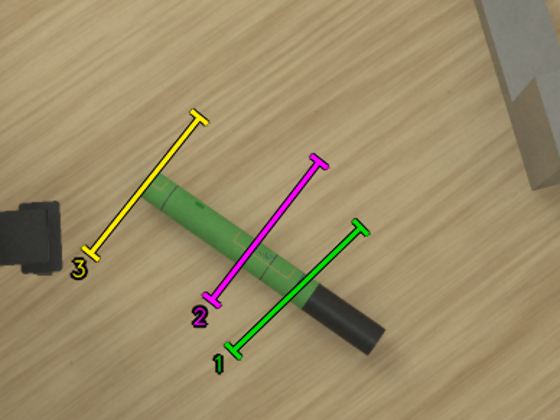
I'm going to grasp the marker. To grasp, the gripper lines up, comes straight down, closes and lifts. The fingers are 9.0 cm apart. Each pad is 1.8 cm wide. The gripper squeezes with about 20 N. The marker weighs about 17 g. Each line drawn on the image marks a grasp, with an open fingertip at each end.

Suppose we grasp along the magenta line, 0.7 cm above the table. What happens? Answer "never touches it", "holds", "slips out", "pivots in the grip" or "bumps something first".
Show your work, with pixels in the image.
Open fingertips: (211, 300) and (319, 161)
Way in: clear.
The fingers overlap it by 0.9 cm from their tips.
Width at the pads: 1.7 cm
Once gripped, the pads press on it head-on.
Weight: about 17 g
Center of mass: (261, 262), 0.8 cm horizontally from the middle of where it's gripped
The pads can hold that.
Answer: holds
